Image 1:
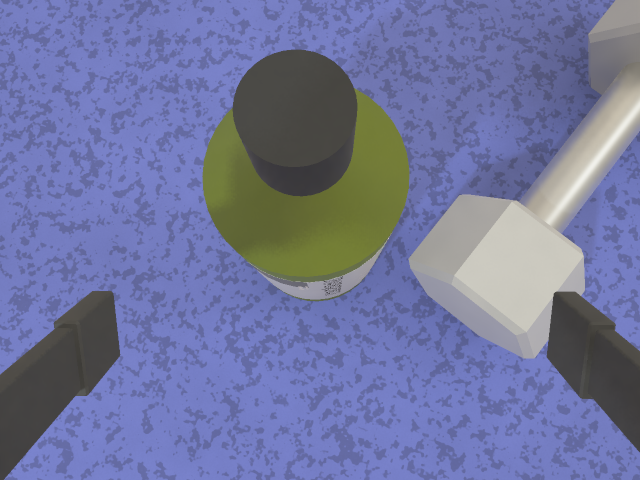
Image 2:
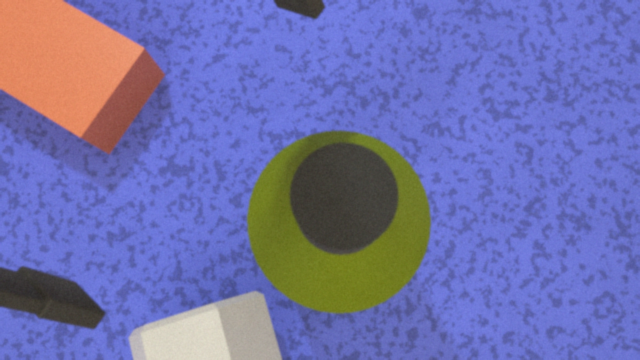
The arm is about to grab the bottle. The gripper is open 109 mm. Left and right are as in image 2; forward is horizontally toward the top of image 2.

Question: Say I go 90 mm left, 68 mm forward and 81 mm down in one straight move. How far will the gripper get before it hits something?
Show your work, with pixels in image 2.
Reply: Path of the gripper's tip: (199, 147) to (65, 58)
Height above the table: 142 mm to 61 mm
Nothing is in the way.
Answer: All the way
